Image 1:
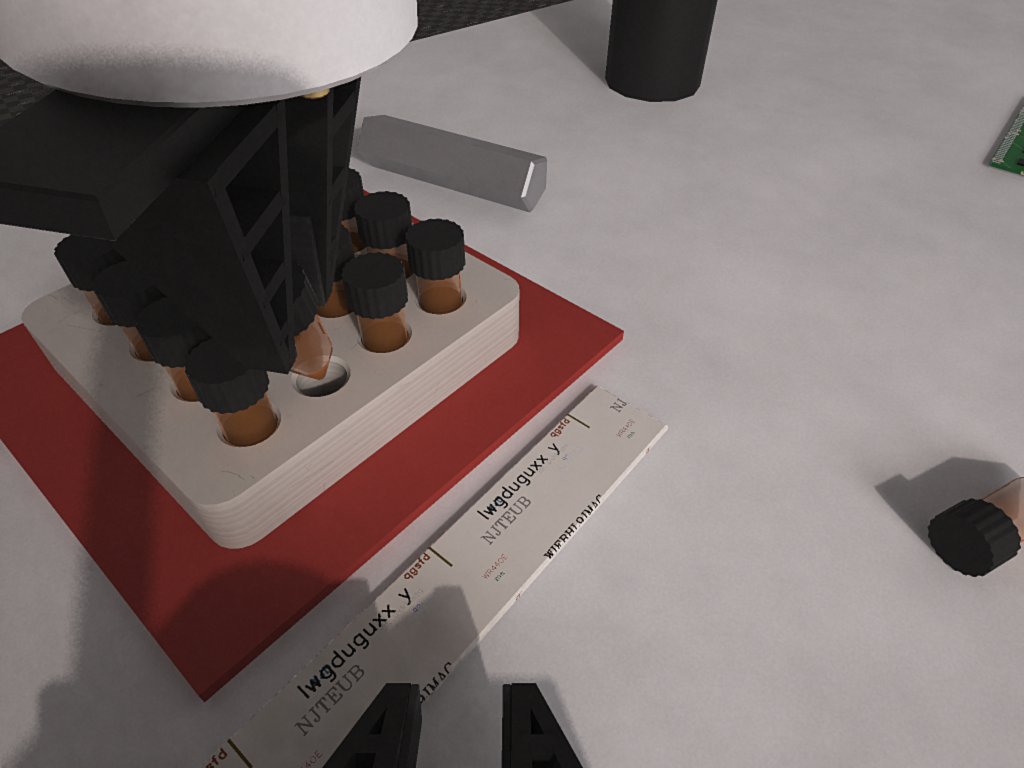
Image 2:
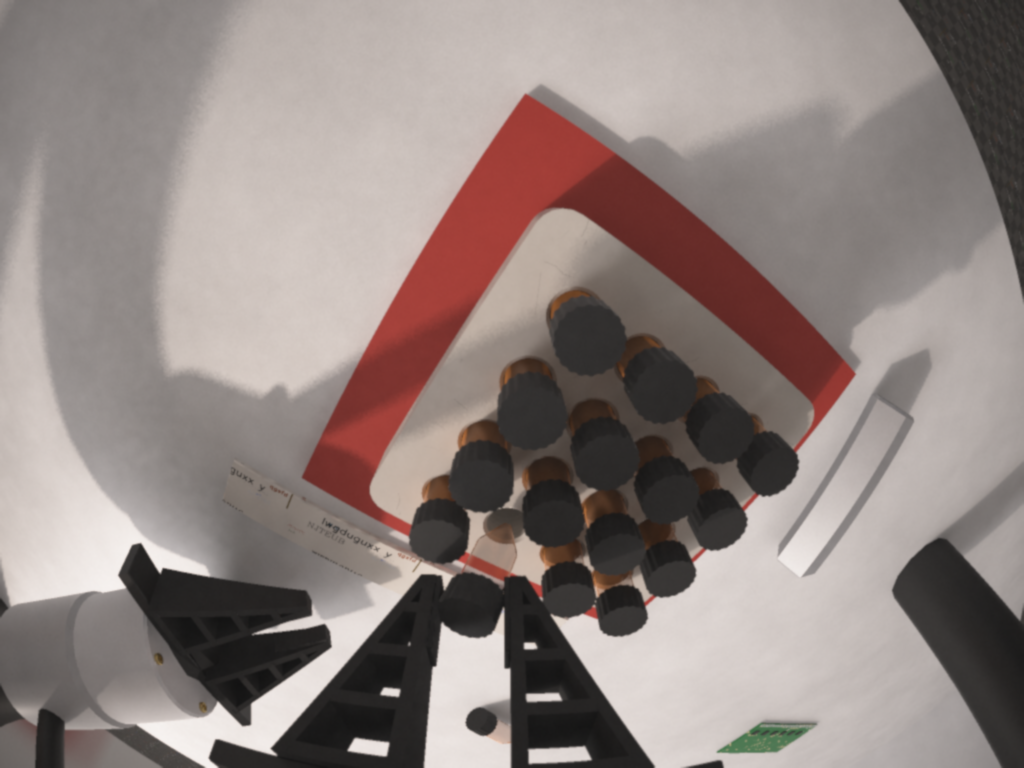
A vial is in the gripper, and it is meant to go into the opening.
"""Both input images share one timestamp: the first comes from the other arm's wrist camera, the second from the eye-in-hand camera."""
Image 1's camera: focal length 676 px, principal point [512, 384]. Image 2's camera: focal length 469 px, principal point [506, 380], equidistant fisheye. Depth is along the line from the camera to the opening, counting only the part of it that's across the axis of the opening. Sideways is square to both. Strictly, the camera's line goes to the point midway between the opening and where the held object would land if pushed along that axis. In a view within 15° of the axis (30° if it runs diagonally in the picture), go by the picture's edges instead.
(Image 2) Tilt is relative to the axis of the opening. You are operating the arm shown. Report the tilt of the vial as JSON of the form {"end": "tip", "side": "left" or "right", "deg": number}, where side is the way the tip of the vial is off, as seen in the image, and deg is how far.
{"end": "tip", "side": "right", "deg": 15.6}
